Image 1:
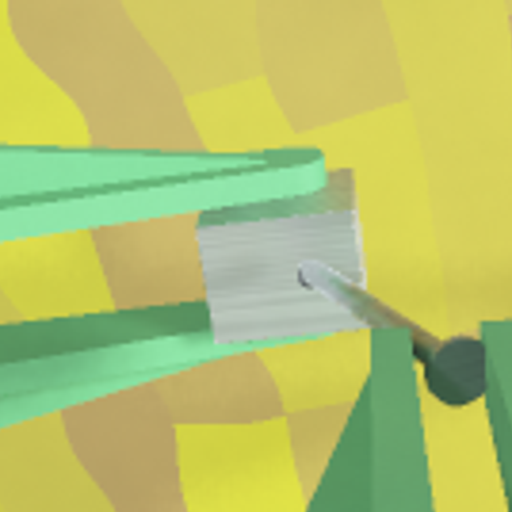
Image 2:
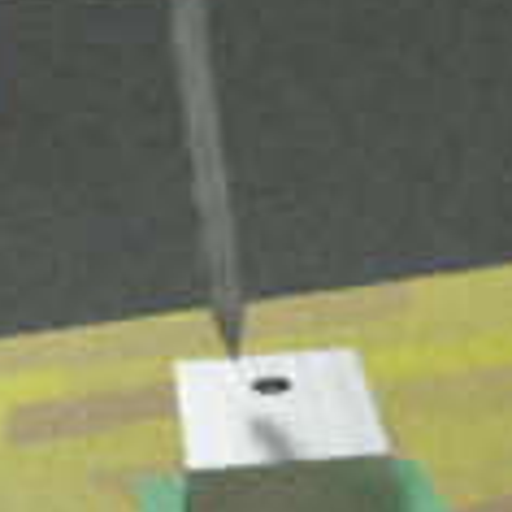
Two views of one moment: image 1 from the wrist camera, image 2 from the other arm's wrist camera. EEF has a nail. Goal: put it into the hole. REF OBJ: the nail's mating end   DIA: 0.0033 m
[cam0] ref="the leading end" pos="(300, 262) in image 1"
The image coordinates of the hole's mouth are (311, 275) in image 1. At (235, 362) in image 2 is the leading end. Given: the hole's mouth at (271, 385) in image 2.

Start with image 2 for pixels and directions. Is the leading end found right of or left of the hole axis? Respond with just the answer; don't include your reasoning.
Left
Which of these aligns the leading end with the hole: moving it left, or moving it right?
Right
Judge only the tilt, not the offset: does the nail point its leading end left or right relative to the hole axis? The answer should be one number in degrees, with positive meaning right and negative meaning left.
4.4
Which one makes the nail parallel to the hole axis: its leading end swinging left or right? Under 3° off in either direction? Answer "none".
Left
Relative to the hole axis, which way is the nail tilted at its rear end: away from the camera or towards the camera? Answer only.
Away
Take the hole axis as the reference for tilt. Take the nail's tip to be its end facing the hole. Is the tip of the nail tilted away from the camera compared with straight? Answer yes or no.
no
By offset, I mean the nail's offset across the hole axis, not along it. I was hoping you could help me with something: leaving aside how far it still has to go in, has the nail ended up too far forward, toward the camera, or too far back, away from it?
forward
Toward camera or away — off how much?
1.2 mm toward the camera.
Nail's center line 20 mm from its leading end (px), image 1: (363, 306)
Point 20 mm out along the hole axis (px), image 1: (306, 340)
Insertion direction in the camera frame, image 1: [0.07, -0.32, 0.95]
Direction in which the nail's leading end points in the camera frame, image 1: [-0.33, -0.19, 0.92]
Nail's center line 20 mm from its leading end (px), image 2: (203, 137)
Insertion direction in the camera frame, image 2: [0.09, 0.92, 0.38]
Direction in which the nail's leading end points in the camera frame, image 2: [0.13, 0.99, -0.04]
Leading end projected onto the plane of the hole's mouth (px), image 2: (237, 393)
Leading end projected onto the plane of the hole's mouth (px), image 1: (301, 254)
